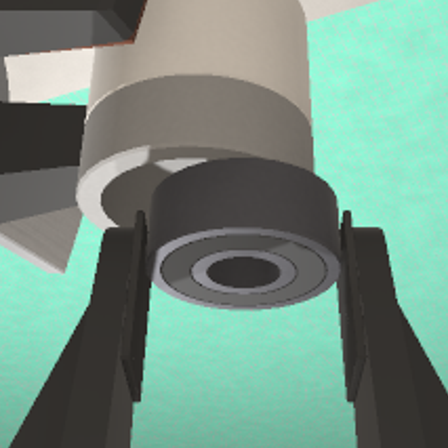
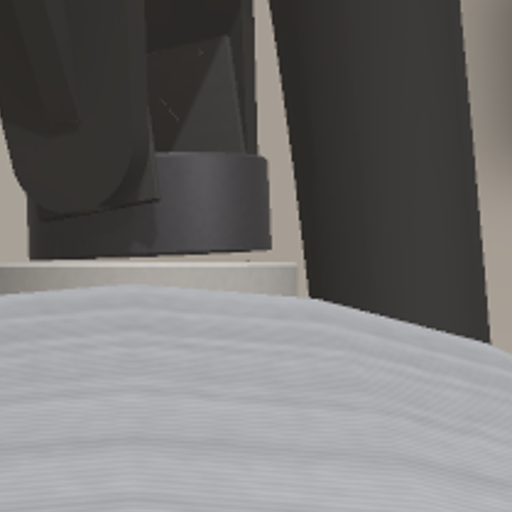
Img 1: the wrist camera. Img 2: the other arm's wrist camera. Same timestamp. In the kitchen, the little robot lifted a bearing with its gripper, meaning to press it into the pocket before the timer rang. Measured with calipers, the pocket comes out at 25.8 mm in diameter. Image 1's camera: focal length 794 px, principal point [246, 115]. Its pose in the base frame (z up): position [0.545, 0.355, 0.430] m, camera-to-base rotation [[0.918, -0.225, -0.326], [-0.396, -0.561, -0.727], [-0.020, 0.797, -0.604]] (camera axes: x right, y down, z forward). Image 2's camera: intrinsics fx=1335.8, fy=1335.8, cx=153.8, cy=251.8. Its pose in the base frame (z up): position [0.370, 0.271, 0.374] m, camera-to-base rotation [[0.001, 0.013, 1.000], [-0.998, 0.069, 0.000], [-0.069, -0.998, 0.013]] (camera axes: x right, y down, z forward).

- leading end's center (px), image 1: [244, 208]
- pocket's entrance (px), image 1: [196, 206]
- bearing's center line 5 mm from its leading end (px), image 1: [243, 242]
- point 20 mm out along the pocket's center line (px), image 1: [191, 354]
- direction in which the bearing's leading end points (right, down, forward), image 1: [0.00, -0.81, 0.59]
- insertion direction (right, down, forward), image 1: [0.00, -0.83, 0.55]
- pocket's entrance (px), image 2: [133, 261]
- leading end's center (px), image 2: [150, 255]
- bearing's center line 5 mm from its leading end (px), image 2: [148, 206]
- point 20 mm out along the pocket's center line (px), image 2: [132, 58]
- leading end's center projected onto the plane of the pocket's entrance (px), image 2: [150, 261]
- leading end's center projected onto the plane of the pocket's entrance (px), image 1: [244, 203]

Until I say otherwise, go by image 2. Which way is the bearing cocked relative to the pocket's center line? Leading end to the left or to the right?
right

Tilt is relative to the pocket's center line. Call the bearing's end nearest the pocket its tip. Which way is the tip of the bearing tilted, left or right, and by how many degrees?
Right, 2.3 degrees

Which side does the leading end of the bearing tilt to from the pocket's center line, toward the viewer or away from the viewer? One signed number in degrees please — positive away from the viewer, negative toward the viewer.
-0.8

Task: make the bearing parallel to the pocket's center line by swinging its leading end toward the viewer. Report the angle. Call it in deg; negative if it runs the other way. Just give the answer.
-0.8

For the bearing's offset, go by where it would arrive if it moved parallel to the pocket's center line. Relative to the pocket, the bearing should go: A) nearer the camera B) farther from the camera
A
